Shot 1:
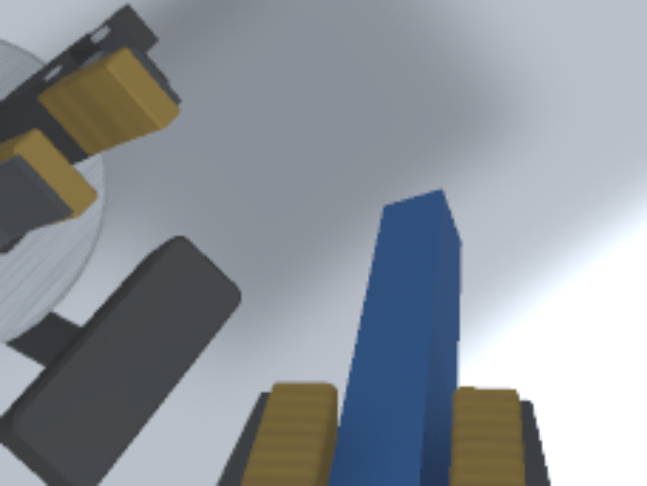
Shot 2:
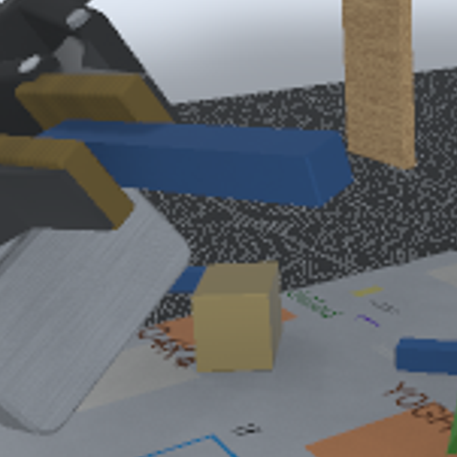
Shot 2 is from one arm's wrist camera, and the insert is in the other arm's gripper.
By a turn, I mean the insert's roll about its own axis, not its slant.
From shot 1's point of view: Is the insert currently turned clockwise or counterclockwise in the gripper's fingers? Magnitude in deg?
counterclockwise, 19.1 degrees
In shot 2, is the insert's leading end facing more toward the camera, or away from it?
toward
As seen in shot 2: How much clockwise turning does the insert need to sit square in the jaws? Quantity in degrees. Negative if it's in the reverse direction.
-19.1
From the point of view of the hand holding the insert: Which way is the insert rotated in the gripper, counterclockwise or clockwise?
counterclockwise
